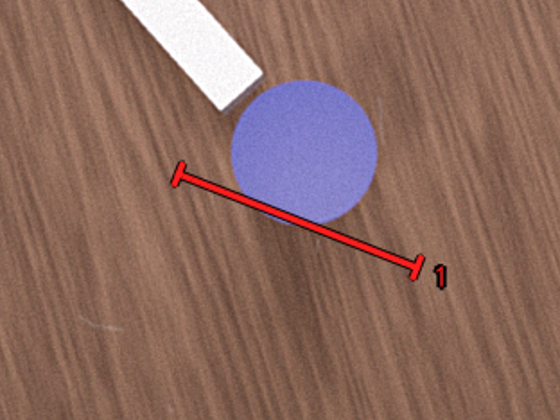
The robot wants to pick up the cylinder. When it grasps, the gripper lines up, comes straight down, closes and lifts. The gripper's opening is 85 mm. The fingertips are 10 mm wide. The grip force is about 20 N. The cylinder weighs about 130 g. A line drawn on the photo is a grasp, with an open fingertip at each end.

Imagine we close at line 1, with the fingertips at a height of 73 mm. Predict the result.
It slips out as the fingers close.
